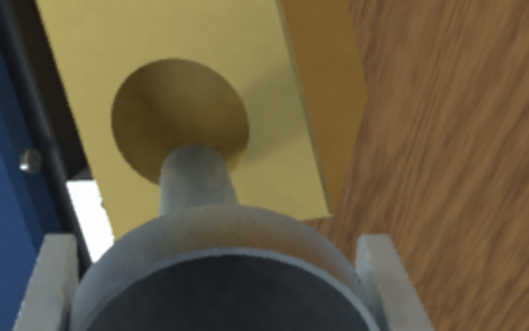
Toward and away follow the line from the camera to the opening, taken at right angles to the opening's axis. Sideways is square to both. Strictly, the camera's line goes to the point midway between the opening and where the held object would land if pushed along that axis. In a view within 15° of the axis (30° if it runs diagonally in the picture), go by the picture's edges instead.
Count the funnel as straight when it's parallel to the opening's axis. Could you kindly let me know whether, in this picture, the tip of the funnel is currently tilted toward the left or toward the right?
The tip is tilted toward the left.
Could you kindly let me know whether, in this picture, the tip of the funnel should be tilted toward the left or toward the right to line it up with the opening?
The tip should be tilted toward the right.
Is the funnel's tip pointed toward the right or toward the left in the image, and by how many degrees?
Toward the left, 14°
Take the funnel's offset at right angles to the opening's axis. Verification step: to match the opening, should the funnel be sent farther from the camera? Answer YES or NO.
NO
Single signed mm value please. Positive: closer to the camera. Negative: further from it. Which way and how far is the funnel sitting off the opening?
-3.3
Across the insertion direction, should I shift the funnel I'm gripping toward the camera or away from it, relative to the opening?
I should shift it toward the camera.
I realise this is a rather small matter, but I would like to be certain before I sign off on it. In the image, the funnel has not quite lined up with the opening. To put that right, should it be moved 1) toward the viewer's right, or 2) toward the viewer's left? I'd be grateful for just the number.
2
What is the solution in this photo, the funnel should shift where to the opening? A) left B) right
A
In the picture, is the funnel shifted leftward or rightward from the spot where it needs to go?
It's shifted rightward.
